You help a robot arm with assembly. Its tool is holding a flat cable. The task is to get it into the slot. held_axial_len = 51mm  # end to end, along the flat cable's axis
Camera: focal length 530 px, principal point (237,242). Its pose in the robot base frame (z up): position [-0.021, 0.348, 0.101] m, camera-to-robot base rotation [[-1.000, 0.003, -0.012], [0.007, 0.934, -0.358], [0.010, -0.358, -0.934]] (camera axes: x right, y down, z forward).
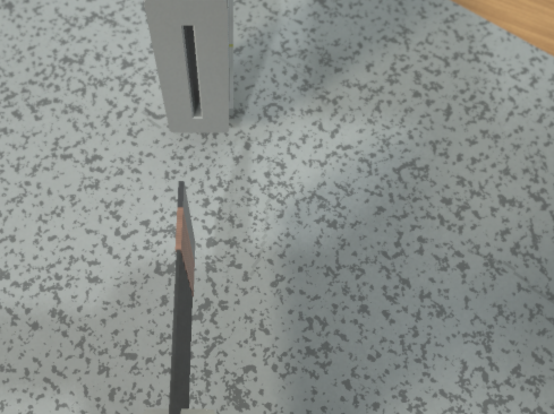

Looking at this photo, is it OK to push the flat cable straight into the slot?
Yes. It's lined up and straight, so push it straight in.

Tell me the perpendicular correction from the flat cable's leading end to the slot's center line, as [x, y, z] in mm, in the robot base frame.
[0.0, 0.0, 0.0]

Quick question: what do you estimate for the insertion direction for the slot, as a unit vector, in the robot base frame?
[-0.01, -1.00, 0.00]

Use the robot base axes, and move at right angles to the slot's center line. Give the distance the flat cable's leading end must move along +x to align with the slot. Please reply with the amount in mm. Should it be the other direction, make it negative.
0.0
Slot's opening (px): (193,77)
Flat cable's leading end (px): (188,215)
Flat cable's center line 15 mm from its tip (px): (184,309)
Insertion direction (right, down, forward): [0.00, -0.93, 0.36]
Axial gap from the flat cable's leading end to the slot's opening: 26.3 mm
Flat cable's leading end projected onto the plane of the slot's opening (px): (193,77)
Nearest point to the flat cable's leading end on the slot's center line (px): (188,215)
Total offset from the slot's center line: 0.0 mm
